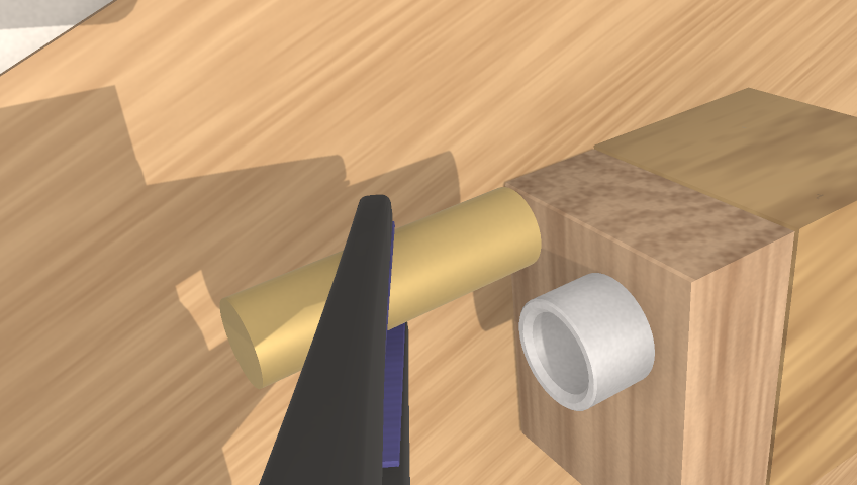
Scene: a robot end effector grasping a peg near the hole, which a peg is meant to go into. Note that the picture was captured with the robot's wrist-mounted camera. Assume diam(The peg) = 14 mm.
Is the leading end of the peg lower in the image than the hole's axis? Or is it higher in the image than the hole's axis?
Higher

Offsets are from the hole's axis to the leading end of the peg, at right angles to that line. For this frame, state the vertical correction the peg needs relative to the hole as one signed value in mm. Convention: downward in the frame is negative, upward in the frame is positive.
-23.1 mm

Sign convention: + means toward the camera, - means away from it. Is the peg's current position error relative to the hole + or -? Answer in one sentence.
The error is +.

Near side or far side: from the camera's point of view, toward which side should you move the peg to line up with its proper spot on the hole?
Far side

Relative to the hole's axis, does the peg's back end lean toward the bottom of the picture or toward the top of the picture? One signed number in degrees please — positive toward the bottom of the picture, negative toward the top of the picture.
1.1
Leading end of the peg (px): (514, 226)
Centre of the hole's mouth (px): (554, 356)
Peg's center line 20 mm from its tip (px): (414, 269)
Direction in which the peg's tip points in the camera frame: [0.83, -0.35, 0.44]
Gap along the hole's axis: 3.2 mm
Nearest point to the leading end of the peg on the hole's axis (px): (540, 363)
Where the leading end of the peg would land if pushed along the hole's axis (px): (529, 220)
